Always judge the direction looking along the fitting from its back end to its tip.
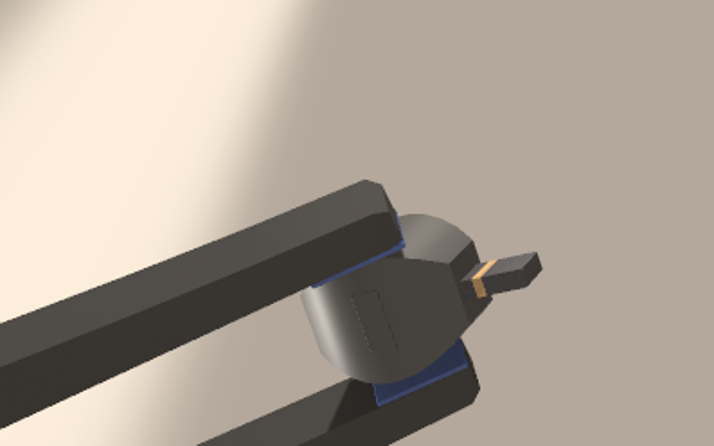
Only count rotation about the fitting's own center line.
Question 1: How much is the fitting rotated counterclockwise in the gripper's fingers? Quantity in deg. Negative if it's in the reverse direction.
18
